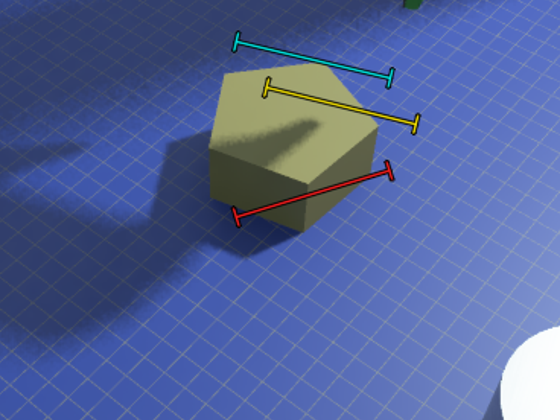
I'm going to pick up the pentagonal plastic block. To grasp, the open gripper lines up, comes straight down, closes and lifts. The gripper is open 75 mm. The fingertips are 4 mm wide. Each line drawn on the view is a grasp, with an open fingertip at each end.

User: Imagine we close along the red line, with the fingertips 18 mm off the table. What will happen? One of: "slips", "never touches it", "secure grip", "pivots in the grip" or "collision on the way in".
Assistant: slips
